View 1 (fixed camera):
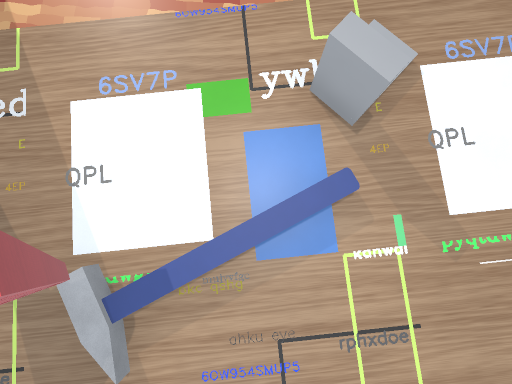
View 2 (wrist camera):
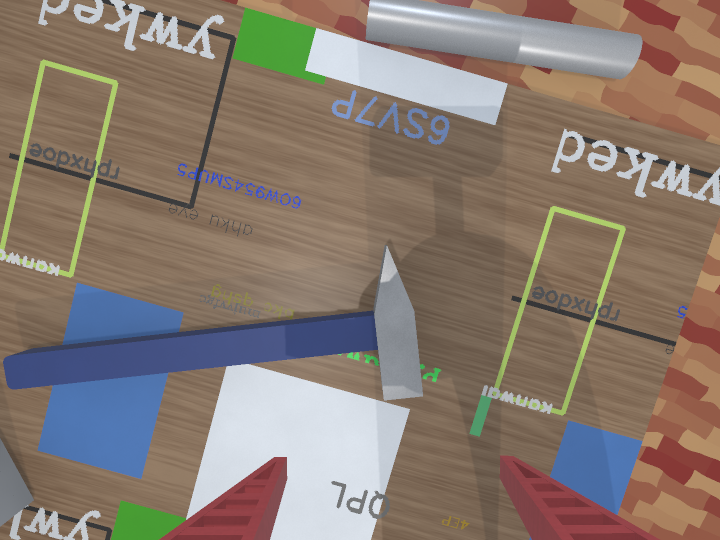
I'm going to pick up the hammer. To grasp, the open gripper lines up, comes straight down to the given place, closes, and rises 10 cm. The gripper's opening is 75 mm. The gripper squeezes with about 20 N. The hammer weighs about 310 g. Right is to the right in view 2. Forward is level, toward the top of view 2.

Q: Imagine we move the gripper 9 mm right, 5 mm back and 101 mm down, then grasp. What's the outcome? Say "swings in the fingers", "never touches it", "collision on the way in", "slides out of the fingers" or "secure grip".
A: secure grip
